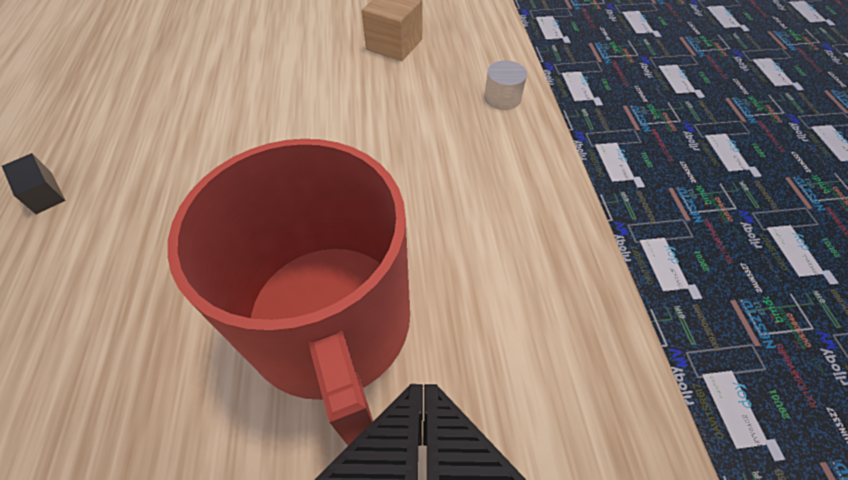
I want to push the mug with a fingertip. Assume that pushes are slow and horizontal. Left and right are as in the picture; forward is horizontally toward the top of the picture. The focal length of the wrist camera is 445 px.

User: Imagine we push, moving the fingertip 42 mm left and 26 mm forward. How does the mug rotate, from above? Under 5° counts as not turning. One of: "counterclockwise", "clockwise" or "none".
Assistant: clockwise

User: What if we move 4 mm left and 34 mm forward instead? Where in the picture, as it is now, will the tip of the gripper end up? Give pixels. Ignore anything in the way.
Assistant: (413, 319)

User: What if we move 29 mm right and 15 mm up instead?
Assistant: (502, 389)
